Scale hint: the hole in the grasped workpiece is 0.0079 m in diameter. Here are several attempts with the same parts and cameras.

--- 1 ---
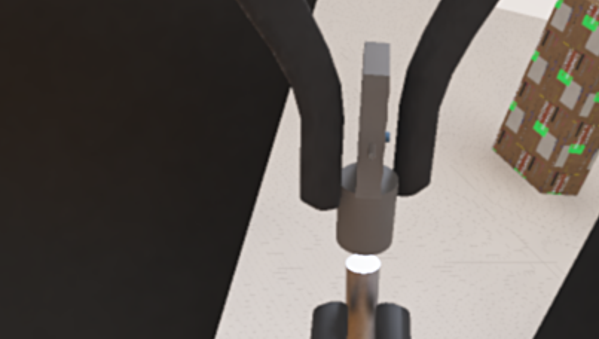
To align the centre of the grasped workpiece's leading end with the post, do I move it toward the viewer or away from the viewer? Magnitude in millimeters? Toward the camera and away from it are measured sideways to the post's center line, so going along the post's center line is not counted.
Away, 8 mm
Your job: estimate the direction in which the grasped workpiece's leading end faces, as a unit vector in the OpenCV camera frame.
[-0.09, 0.75, 0.65]

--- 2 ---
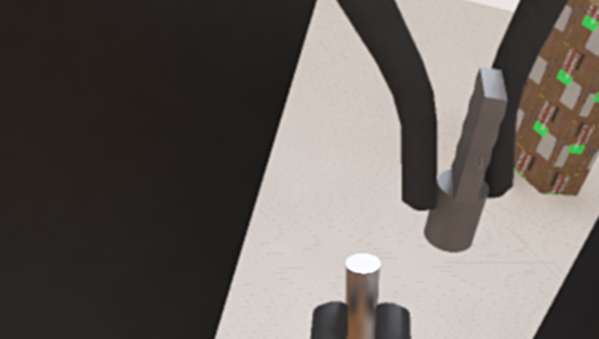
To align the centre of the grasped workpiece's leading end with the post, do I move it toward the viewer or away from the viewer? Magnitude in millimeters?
Toward, 11 mm
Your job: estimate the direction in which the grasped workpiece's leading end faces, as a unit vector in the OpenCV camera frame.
[-0.20, 0.74, 0.64]

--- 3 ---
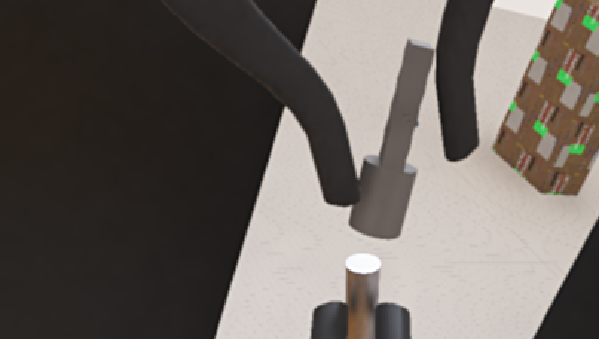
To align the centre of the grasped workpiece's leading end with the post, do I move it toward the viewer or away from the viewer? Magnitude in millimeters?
Toward, 1 mm
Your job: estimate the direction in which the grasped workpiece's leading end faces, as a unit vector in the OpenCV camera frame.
[-0.25, 0.91, 0.33]
